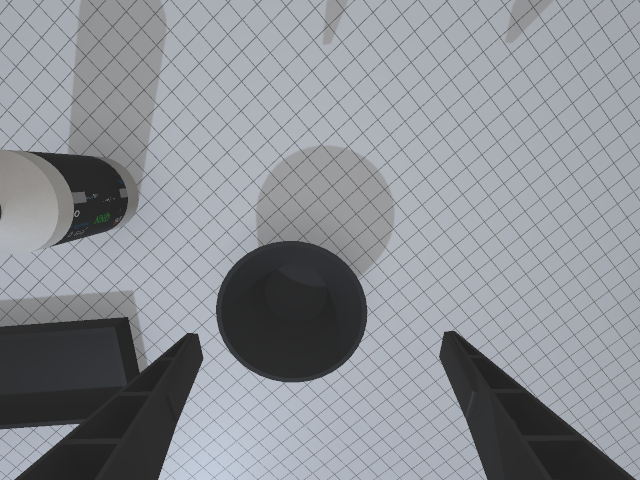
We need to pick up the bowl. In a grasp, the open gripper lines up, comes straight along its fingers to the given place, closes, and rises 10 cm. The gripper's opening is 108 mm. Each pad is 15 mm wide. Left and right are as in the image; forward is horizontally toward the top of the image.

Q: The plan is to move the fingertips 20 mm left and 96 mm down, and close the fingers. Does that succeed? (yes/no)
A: yes
